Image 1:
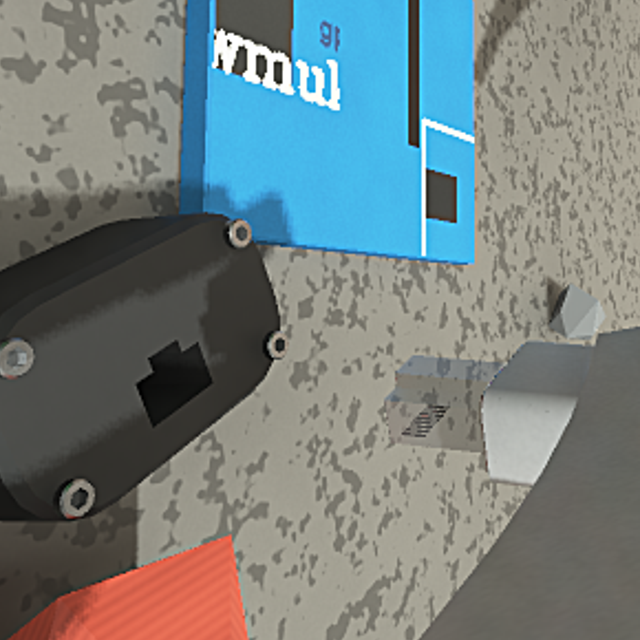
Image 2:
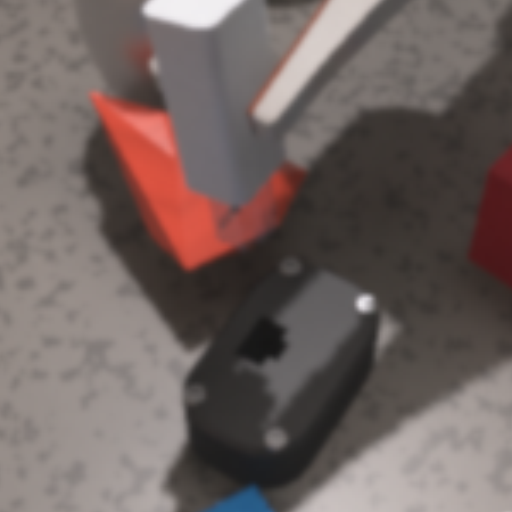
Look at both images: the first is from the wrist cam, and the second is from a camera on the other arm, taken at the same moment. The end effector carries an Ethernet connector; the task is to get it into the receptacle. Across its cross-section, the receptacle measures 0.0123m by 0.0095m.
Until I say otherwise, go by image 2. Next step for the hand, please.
Tilt the Ethernet connector's back end 6° right and 4° toward the camera, pivoting on its tip. Shift the Ethernet connector 2.8 mm right and 2.1 mm toward the camera. Then push it straight in.
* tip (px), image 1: [408, 398]
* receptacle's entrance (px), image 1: [176, 383]
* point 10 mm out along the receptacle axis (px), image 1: [232, 381]
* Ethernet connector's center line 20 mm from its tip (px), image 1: [543, 412]
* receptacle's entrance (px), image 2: [261, 341]
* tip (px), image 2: [246, 226]
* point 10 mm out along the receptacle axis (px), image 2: [261, 315]
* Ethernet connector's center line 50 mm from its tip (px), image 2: [207, 19]
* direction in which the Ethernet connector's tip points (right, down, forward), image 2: [0.18, 0.55, 0.82]
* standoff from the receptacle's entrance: 38.1 mm
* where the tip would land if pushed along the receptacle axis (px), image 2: [249, 333]
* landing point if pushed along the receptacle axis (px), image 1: [182, 404]
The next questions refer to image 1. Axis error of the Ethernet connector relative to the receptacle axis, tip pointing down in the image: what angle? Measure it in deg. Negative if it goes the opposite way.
-6
